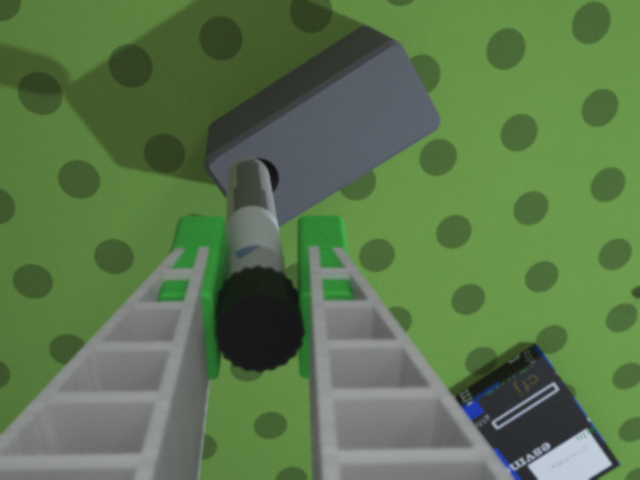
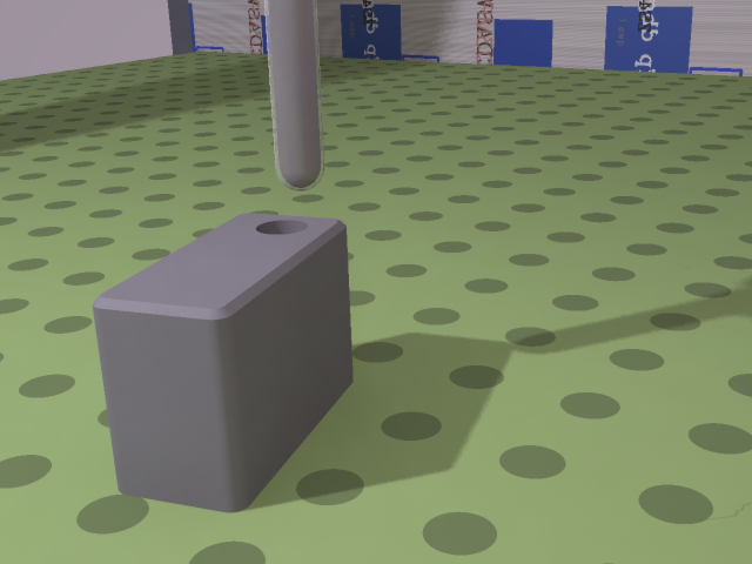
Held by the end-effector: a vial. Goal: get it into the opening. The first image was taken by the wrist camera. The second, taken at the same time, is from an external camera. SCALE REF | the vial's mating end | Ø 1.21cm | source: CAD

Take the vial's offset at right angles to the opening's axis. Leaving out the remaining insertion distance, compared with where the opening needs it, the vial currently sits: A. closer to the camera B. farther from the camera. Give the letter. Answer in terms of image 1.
A

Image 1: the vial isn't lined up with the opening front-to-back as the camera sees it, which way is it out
forward, toward the camera

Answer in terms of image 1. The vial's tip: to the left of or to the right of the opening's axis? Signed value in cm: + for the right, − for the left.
-0.3

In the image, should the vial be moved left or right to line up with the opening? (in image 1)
Right

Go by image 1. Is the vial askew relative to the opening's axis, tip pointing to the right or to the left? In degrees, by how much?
0 deg
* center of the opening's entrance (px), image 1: x=257, y=178
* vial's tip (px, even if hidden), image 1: x=247, y=172
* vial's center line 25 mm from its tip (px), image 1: x=249, y=200
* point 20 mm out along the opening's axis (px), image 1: x=260, y=200
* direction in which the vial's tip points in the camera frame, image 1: [-0.12, -0.39, 0.91]
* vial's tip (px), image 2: x=301, y=190
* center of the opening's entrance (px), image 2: x=281, y=227
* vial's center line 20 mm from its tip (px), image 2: x=296, y=109
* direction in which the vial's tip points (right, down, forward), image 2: [0.03, 0.94, 0.33]
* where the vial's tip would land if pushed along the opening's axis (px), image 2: x=304, y=228
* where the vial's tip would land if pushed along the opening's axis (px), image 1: x=247, y=162
